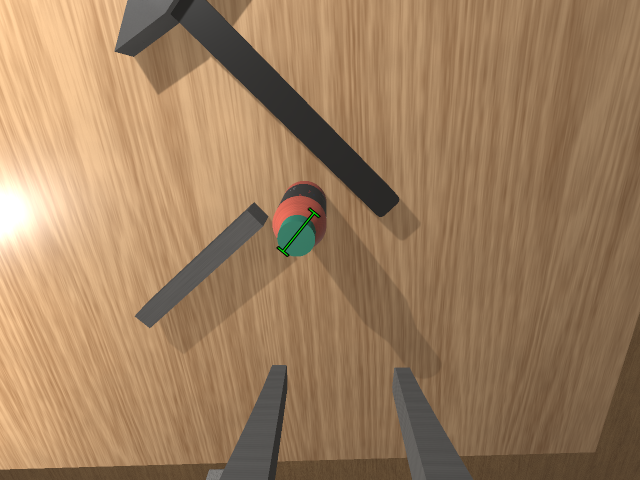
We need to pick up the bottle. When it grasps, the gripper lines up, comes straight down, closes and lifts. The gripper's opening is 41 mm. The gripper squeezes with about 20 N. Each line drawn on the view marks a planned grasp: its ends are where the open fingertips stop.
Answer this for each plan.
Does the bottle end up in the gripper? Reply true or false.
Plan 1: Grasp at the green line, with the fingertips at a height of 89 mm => true
